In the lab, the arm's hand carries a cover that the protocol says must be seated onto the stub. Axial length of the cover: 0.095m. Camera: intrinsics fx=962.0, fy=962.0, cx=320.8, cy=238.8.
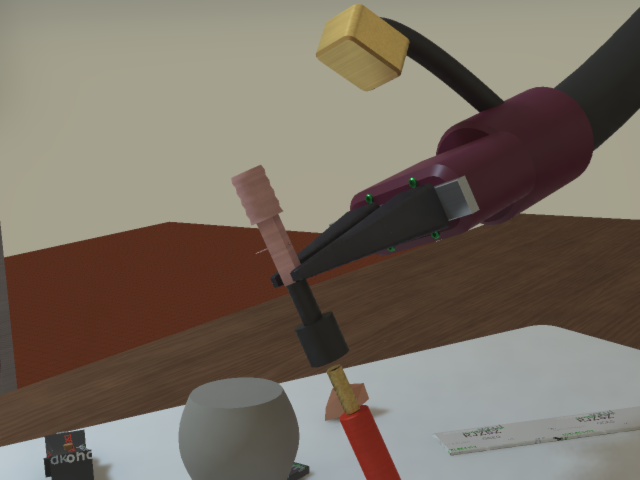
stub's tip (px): (333, 367)
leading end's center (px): (330, 358)
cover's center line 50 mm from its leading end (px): (286, 260)
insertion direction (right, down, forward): [0.41, 0.91, 0.08]
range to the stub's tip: 45.7 cm
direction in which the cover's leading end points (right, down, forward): [0.41, 0.91, 0.08]
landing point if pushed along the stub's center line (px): (335, 370)
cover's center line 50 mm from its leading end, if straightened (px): (286, 260)
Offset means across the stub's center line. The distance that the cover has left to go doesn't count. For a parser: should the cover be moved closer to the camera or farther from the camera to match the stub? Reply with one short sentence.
It should be moved farther from the camera.
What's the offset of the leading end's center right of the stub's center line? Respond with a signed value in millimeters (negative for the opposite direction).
0.5
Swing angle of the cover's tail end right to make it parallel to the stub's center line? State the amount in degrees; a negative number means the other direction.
0
